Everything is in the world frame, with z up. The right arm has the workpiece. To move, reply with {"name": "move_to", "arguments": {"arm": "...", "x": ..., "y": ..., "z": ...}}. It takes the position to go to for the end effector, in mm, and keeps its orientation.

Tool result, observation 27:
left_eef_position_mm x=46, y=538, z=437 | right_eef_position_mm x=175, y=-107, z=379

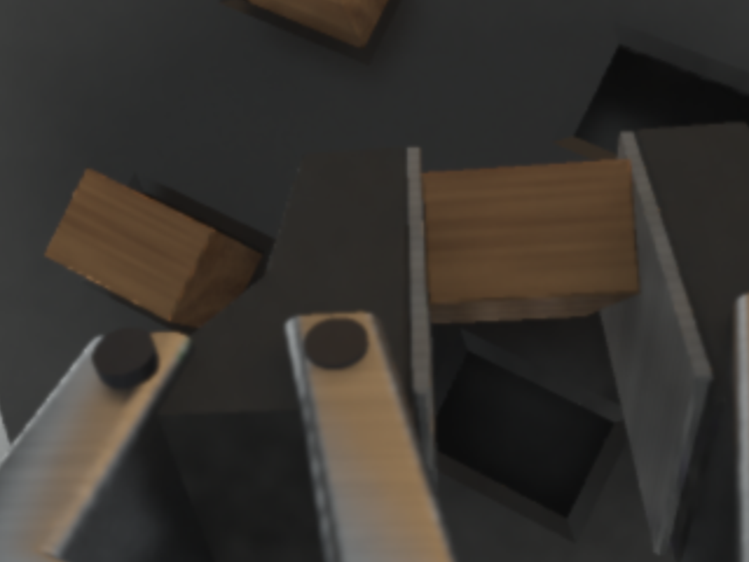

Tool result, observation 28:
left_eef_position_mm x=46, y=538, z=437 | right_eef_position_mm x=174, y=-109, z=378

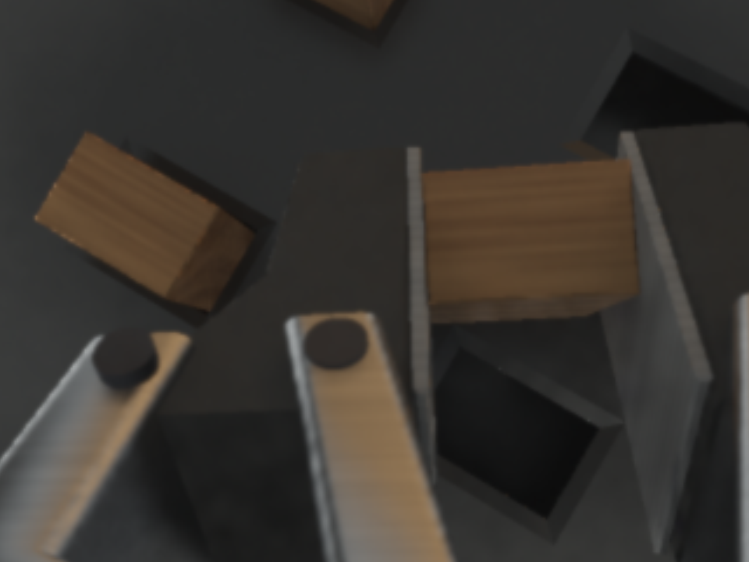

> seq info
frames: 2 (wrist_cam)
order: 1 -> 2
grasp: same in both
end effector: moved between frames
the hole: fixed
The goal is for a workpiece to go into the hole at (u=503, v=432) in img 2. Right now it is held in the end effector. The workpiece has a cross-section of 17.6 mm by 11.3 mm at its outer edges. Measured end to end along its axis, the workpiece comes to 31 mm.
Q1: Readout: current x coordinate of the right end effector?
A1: 174
